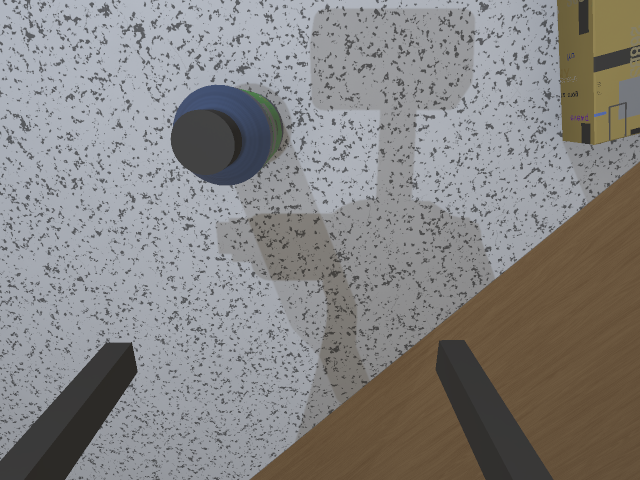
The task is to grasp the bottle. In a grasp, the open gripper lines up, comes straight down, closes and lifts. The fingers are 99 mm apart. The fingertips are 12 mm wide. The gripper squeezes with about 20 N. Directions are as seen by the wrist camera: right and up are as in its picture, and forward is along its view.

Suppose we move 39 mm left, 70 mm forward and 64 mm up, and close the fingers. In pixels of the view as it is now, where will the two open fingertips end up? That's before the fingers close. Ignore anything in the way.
[126, 191] and [318, 190]

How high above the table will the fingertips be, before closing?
97 mm

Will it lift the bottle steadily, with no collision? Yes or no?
No
